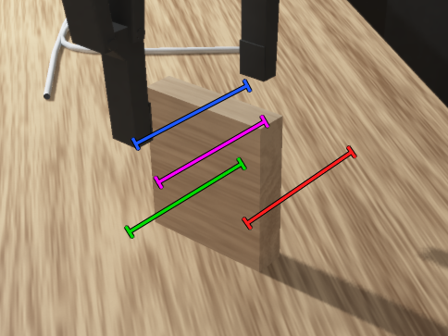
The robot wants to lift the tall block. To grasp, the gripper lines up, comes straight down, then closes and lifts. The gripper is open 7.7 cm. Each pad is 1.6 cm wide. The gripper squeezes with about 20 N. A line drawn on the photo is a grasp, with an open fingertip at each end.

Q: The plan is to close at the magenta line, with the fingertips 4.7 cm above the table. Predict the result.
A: It's held firmly, and lifts cleanly.
